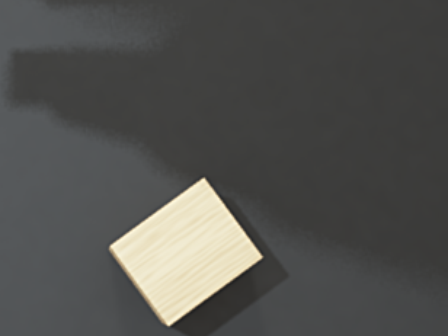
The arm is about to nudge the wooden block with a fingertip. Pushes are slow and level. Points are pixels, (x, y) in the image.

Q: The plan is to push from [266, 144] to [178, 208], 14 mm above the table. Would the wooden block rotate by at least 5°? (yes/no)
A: yes

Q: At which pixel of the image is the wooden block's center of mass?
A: [182, 253]
